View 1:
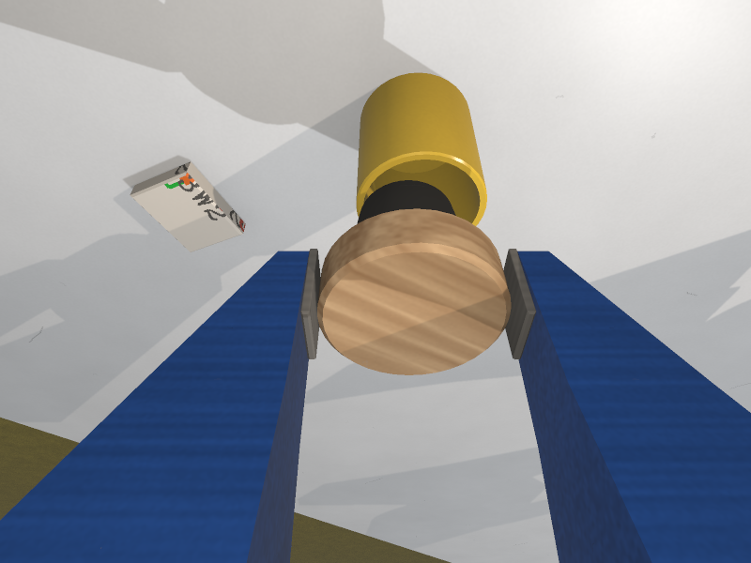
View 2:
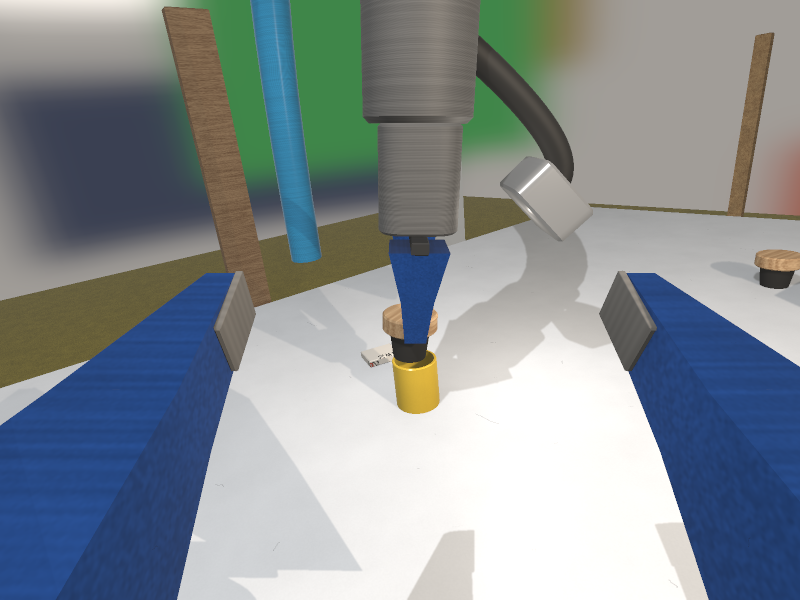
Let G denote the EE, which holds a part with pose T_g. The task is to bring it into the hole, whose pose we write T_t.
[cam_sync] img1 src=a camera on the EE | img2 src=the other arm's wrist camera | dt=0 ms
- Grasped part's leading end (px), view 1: (406, 220)
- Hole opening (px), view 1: (421, 207)
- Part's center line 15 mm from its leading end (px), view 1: (409, 268)
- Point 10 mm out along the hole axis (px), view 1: (423, 241)
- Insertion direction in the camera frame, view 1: [0.01, -0.76, 0.64]
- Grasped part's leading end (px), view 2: (409, 354)
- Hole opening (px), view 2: (414, 358)
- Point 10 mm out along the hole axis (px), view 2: (412, 344)
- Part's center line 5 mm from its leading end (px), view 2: (409, 347)
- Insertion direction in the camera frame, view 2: [0.10, 0.93, 0.35]
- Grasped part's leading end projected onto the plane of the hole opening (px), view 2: (409, 356)
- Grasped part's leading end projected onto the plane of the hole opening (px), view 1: (406, 216)
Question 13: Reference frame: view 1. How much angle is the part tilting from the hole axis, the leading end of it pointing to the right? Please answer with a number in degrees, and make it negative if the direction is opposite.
-1.0
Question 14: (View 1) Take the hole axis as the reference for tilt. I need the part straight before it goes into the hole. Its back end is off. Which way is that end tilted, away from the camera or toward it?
Toward the camera.
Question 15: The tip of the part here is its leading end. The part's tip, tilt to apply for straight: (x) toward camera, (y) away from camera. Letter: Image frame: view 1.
x
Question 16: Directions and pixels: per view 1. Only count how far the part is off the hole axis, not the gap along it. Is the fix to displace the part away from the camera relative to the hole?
No
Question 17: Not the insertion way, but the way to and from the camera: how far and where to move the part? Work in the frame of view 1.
2 mm closer to the camera
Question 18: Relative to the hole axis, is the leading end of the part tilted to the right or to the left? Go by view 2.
Left
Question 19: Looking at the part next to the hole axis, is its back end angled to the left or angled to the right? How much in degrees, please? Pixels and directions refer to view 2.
Right, 6.0°
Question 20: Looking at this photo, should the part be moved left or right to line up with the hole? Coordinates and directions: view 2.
It should be moved right.
